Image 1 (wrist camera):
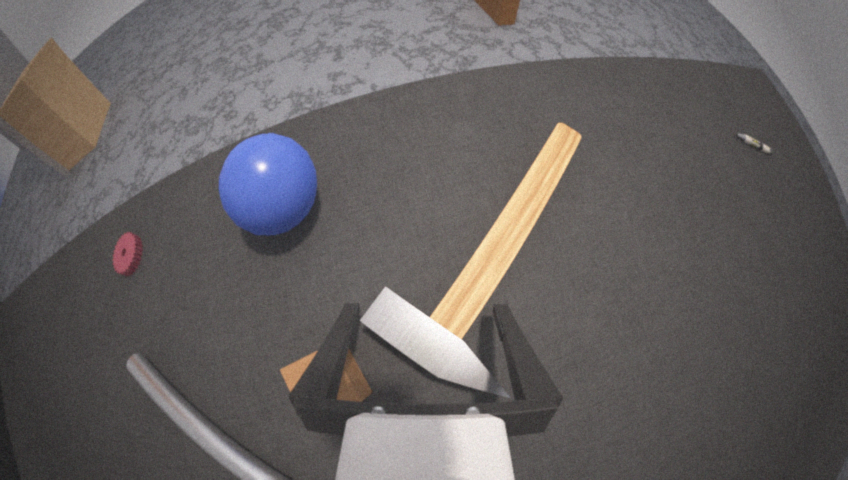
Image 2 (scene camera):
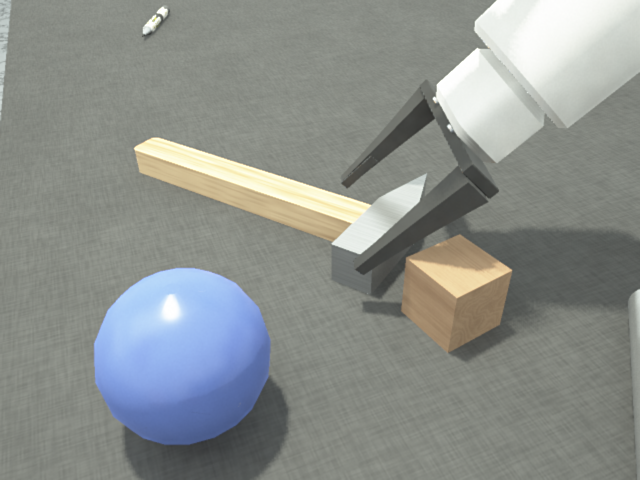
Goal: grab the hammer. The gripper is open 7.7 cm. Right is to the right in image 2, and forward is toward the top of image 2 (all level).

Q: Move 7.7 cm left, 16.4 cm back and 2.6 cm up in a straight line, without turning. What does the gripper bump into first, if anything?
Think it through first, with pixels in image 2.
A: Path of the gripper's tip: (349, 221) to (127, 447)
Height above the table: 2.3 cm to 4.9 cm
After 9.6 cm, a finger hits the ball at (257, 373).
Answer: The ball
